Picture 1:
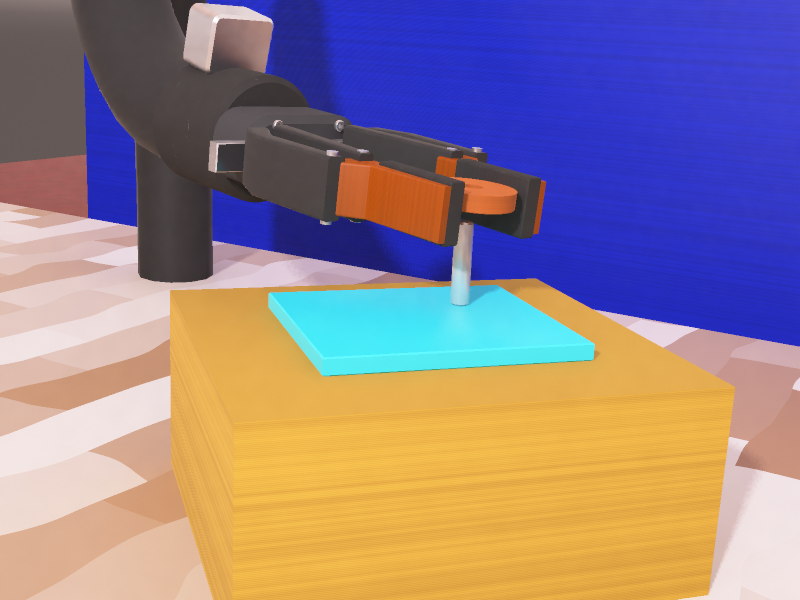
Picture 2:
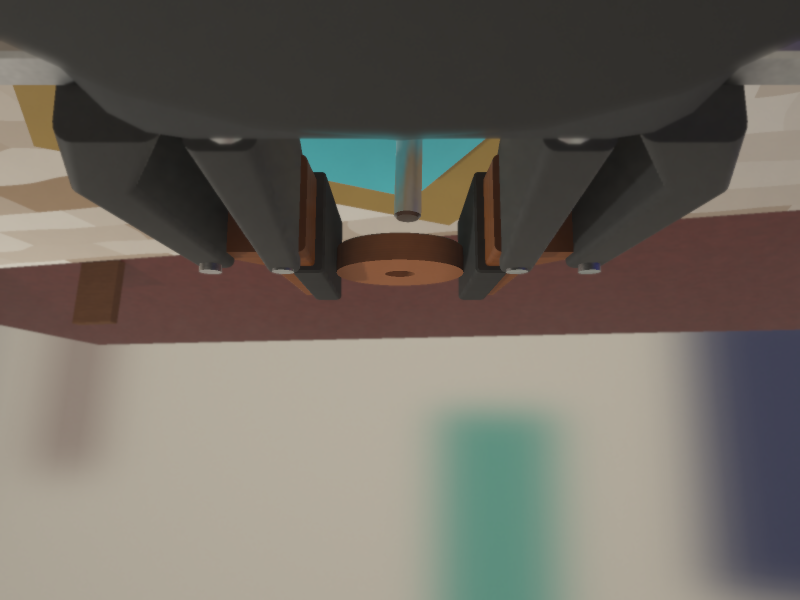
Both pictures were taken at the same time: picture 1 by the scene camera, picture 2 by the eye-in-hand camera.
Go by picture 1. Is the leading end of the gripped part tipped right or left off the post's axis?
Left
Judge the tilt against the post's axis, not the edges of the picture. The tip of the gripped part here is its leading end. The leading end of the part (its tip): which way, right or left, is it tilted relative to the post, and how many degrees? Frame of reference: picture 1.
Left, 4°
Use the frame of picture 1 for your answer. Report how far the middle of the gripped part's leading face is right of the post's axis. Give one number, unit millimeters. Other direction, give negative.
1.7
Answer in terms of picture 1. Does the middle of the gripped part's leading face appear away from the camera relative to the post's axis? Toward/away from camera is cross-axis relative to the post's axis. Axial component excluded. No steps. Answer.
No
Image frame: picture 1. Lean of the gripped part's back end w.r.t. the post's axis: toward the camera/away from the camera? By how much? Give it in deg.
2° toward
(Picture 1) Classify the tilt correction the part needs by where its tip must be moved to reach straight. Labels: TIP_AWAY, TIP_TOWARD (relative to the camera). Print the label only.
TIP_TOWARD
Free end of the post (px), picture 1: (464, 221)
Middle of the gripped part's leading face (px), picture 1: (469, 204)
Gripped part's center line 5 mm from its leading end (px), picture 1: (471, 191)
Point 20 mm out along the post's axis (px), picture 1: (467, 169)
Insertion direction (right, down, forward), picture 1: [-0.05, 0.97, 0.25]
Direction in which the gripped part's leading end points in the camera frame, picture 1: [-0.11, 0.95, 0.28]
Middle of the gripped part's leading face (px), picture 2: (399, 249)
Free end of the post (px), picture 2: (407, 218)
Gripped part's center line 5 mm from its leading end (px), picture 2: (399, 267)
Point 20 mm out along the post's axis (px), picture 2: (405, 290)
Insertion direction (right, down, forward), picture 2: [0.03, -0.97, 0.23]
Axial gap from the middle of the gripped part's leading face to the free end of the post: 7.4 mm
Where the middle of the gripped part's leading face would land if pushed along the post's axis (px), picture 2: (400, 223)
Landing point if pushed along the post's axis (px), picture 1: (468, 223)
